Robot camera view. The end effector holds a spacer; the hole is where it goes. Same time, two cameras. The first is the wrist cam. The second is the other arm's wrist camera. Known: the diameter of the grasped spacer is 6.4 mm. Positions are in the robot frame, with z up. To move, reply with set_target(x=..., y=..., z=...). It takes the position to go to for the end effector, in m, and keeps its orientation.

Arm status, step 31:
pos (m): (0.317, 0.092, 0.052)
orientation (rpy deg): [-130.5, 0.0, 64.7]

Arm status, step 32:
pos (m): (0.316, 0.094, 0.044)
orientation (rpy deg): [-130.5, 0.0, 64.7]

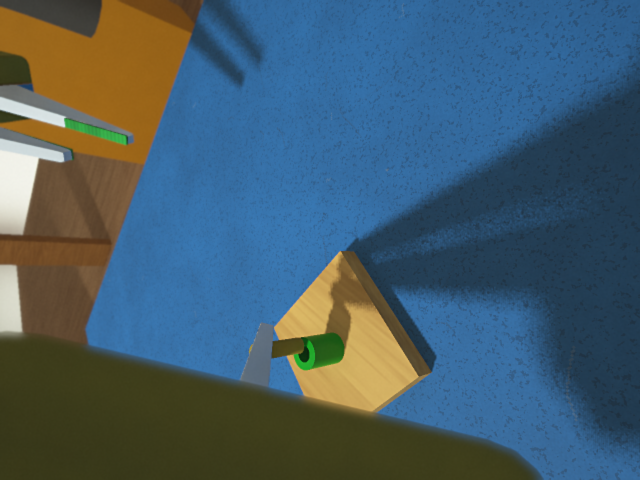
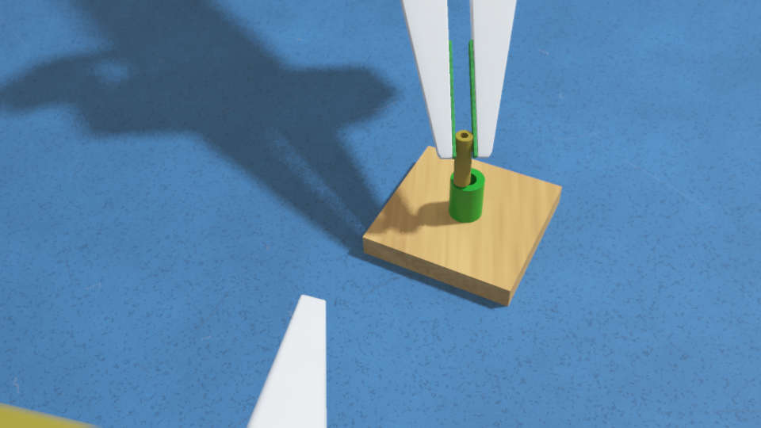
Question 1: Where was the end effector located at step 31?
(0.317, 0.092, 0.052)
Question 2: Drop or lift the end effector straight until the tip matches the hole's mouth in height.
set_target(x=0.316, y=0.094, z=0.043)
